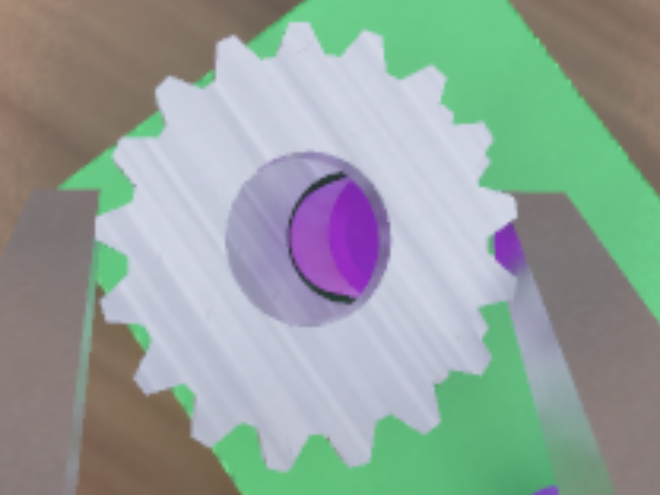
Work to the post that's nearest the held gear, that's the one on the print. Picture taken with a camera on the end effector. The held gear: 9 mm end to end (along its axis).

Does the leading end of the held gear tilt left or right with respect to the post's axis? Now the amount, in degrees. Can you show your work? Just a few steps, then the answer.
Leading end at [300, 240]
10 mm back along its center line: [309, 237]
If it were straight, that would be at [310, 239]
The difference has a component of 1.4 px left
At about 12.25 px/mm, that's 1.4 / 12.25 = 0.1 mm
Its back end leans asin(0.1 / 10) = 1° that way, so its leading end points right
Answer: 1° right
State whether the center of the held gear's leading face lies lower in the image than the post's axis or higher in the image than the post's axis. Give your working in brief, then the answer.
Leading end at [300, 240], post at [396, 232]
Gap along the axis ≈ 0.5 mm
Pushed straight on, it lands at [300, 240]
Its miss has a component of 7.8 px toward the bottom of the picture
Scale that way ≈ 12.11 px/mm
Offset = 7.8 / 12.11 = 0.6 mm
Answer: lower
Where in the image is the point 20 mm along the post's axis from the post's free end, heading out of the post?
[431, 230]
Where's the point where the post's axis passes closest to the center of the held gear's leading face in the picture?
[397, 232]
